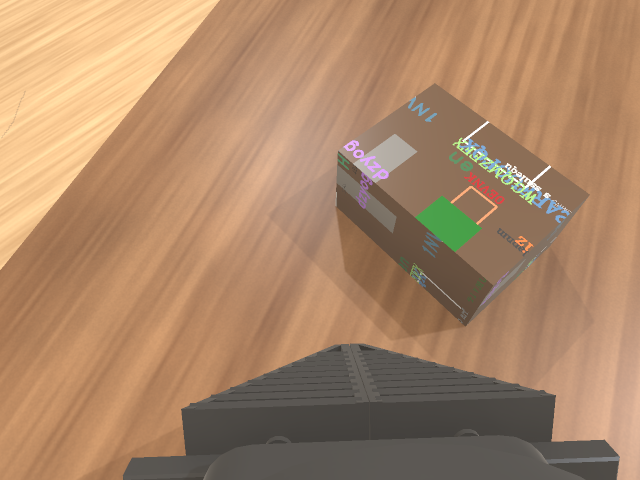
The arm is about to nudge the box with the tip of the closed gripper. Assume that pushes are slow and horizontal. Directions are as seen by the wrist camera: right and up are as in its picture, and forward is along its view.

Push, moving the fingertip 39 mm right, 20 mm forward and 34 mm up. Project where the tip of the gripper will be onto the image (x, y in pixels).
(466, 247)

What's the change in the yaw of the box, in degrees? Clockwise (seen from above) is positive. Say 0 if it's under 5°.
-28
